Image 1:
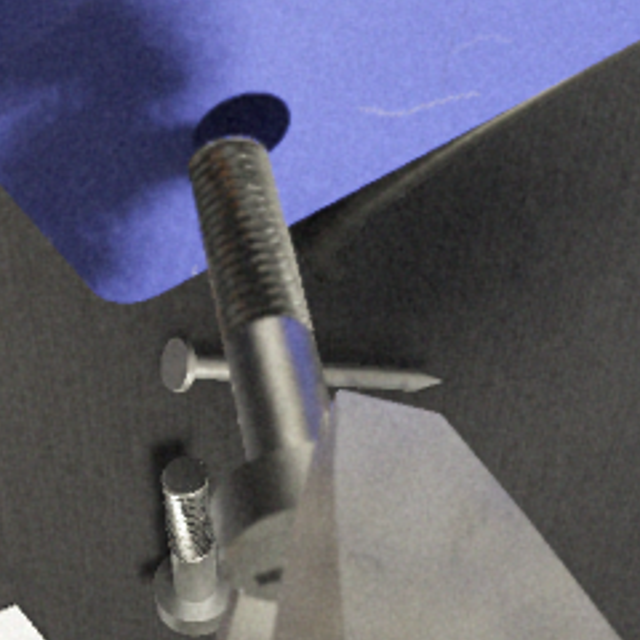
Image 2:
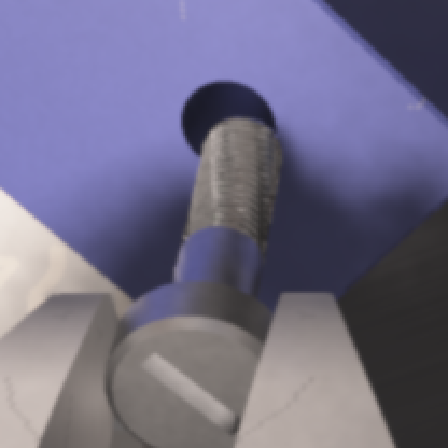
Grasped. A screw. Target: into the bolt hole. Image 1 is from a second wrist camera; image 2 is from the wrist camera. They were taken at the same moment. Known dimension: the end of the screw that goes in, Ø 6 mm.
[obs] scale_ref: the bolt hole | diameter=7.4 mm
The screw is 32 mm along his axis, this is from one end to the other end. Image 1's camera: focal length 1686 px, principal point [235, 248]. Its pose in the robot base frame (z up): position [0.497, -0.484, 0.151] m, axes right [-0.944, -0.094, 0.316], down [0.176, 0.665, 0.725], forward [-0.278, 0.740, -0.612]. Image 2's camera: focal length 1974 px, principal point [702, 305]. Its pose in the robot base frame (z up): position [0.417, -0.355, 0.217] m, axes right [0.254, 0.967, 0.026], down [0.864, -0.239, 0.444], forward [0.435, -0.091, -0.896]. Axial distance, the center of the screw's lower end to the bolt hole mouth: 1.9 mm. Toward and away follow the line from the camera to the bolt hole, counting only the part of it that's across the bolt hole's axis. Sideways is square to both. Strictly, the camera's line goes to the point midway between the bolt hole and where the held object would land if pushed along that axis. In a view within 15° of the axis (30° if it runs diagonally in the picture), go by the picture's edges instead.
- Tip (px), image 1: [228, 162]
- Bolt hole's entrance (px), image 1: [241, 130]
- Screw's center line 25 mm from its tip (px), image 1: [296, 462]
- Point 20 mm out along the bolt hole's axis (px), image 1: [342, 345]
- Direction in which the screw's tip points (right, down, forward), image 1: [-0.17, -0.76, 0.62]
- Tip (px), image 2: [243, 148]
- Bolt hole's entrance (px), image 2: [228, 125]
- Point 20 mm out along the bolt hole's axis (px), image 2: [173, 230]
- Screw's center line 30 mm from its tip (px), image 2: [197, 377]
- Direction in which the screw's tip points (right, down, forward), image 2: [-0.09, -0.56, 0.82]
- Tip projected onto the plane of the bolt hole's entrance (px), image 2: [248, 140]
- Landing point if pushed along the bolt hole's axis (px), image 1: [219, 144]

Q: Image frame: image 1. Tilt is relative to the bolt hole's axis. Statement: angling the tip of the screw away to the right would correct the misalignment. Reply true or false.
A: false

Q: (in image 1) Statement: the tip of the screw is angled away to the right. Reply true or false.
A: true

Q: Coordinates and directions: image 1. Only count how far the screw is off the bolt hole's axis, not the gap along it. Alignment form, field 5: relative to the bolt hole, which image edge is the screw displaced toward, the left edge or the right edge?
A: Left edge

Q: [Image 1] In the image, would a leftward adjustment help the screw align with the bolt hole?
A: No

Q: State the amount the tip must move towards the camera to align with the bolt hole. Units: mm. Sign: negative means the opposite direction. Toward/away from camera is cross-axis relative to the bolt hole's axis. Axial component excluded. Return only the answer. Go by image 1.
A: 0.4

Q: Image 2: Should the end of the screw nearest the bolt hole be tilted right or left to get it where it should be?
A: right

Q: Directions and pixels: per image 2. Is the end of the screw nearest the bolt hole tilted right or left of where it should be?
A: left
